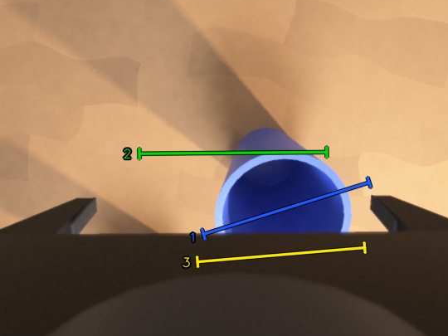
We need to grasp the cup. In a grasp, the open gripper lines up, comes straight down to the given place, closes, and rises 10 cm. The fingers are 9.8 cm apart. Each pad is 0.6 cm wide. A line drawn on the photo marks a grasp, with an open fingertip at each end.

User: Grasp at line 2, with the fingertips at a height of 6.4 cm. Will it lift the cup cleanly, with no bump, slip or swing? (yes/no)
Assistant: no
